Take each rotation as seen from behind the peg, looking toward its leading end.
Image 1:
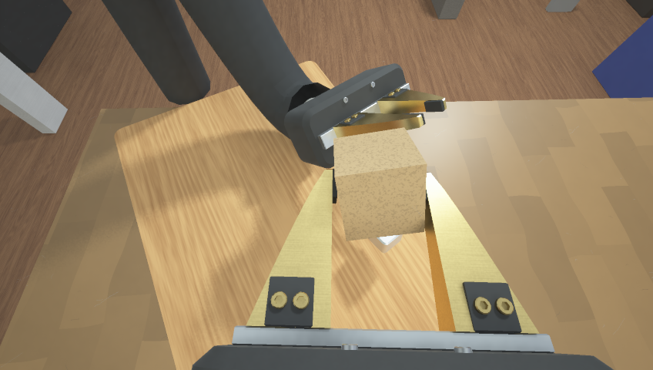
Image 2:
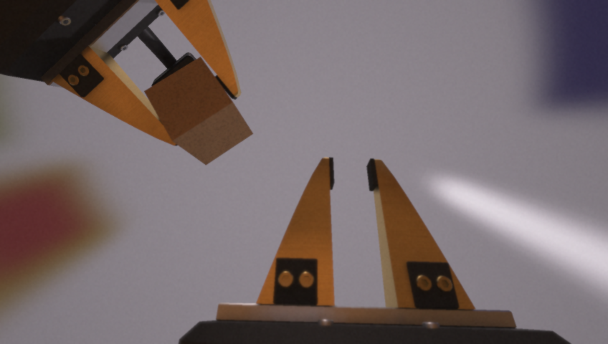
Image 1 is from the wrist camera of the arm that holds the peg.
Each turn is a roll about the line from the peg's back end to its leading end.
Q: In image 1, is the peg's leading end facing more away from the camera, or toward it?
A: away
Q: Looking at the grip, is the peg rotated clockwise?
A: no
